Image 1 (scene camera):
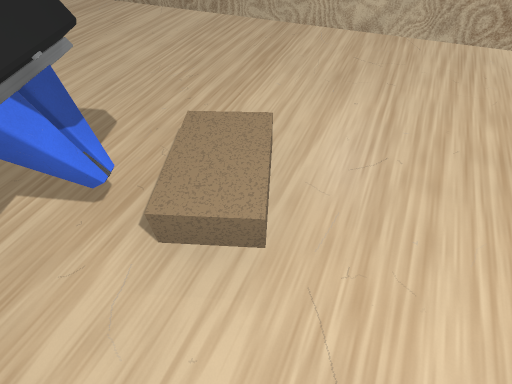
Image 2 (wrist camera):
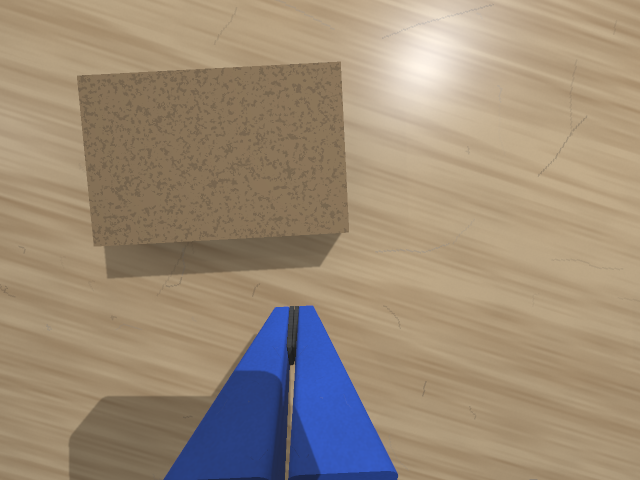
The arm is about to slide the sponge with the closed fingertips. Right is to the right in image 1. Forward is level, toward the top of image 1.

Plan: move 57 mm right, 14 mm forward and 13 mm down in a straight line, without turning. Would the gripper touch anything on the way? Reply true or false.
true
